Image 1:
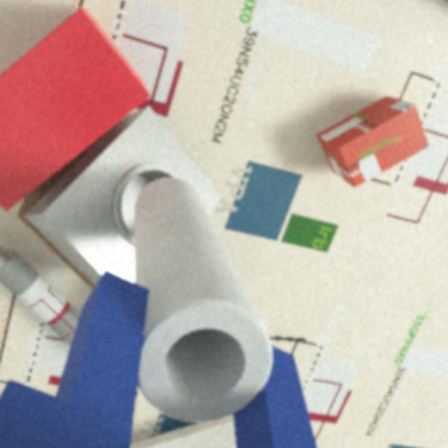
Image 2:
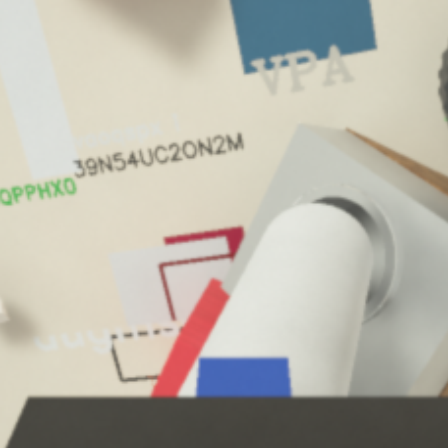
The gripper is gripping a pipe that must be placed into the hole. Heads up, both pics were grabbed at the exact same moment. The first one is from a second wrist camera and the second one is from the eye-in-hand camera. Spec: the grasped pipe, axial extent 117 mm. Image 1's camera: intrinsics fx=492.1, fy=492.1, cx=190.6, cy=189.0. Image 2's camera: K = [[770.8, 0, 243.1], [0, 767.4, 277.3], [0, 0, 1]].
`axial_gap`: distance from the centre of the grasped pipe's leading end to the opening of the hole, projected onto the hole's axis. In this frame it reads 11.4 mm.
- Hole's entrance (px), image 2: (332, 256)
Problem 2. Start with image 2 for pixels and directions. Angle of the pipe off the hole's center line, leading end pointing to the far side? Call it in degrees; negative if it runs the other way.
24
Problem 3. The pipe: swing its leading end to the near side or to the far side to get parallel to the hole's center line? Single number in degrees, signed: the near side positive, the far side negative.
24
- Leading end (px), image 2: (316, 256)
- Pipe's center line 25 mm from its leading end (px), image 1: (173, 229)
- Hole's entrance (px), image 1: (155, 206)
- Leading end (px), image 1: (168, 211)
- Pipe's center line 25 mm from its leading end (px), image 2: (301, 296)
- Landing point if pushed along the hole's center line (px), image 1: (155, 211)
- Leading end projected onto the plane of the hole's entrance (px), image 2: (338, 255)
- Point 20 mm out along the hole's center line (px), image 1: (179, 205)
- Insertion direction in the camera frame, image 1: [-0.57, 0.06, 0.82]
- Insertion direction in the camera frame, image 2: [0.65, -0.06, 0.76]
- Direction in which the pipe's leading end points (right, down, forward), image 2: [0.23, -0.43, 0.87]
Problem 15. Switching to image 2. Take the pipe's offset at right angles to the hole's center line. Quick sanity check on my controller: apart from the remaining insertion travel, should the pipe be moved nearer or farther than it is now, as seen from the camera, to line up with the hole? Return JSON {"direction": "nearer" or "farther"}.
{"direction": "farther"}
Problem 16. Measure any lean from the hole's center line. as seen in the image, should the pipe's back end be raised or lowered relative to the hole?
it should be raised.
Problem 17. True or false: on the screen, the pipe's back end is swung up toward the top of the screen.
False
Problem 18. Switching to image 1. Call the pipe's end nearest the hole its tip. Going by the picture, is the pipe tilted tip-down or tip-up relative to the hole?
tip-up
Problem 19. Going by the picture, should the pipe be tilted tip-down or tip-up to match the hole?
tip-down
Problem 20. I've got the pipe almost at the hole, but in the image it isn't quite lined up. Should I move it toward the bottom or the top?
top
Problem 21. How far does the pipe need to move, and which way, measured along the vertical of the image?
2.4 mm toward the top
